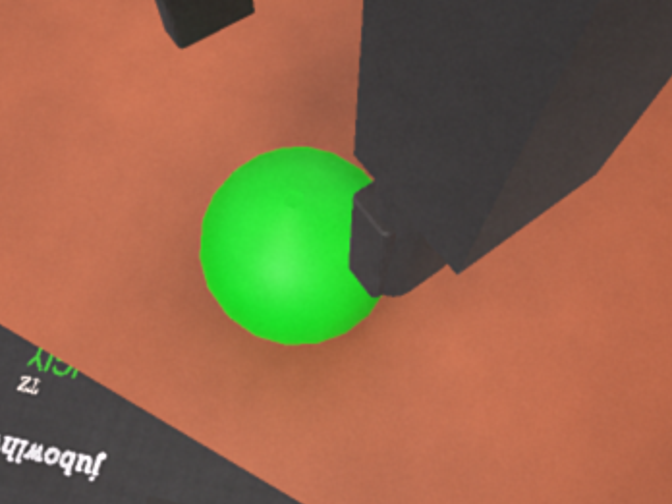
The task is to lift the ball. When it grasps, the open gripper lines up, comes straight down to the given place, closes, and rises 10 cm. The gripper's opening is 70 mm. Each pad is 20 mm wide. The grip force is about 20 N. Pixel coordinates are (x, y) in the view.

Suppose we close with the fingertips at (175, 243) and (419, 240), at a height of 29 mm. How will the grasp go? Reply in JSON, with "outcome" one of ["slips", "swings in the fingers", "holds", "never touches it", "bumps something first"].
{"outcome": "holds"}
